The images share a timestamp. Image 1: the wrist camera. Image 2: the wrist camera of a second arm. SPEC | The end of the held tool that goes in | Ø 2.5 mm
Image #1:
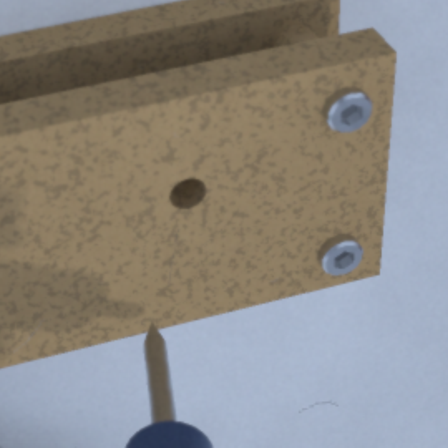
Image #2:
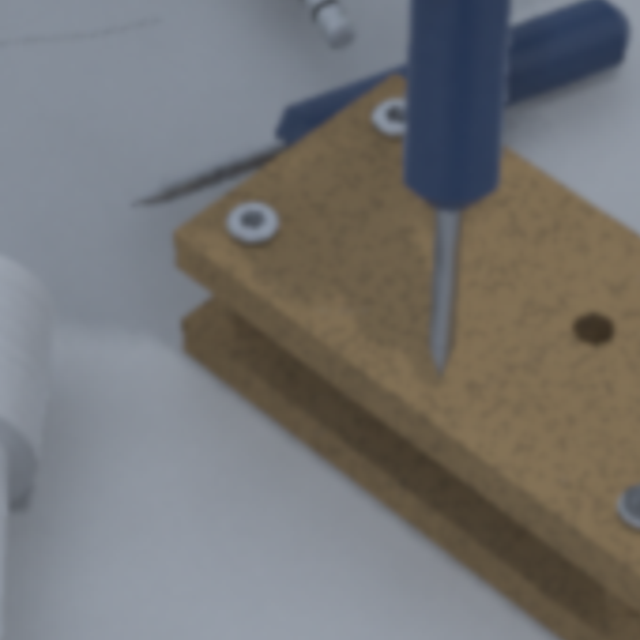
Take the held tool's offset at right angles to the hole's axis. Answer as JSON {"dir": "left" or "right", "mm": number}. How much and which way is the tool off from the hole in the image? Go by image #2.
{"dir": "left", "mm": 13.8}
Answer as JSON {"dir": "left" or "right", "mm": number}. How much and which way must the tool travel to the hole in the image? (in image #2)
{"dir": "right", "mm": 13.8}
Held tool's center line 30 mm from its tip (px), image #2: (456, 72)
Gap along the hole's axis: 1.8 mm
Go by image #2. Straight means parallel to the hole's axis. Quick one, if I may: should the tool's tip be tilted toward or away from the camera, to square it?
Away
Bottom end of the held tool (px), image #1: (152, 324)
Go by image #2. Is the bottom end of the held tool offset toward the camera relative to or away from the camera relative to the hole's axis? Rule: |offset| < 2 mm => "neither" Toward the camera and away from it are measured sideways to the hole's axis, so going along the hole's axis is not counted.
Toward
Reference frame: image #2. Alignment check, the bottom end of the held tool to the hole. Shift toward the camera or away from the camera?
Away
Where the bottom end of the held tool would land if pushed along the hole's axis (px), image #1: (147, 311)
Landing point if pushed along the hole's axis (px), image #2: (439, 390)
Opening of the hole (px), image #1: (188, 193)
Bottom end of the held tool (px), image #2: (440, 377)
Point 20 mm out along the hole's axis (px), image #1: (261, 343)
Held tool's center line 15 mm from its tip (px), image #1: (164, 420)
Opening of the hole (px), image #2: (594, 329)
